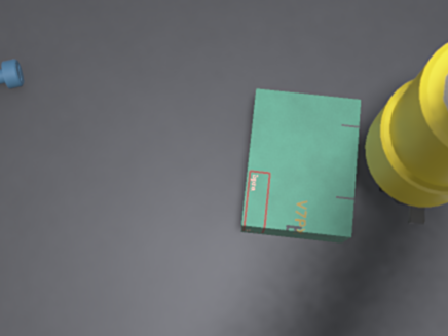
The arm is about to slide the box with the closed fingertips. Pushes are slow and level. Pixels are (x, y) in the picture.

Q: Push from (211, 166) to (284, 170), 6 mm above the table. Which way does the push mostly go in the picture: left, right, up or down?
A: right

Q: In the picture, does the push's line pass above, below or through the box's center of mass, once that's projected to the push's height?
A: Through it

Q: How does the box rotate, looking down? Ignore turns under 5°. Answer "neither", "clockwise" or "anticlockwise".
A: neither
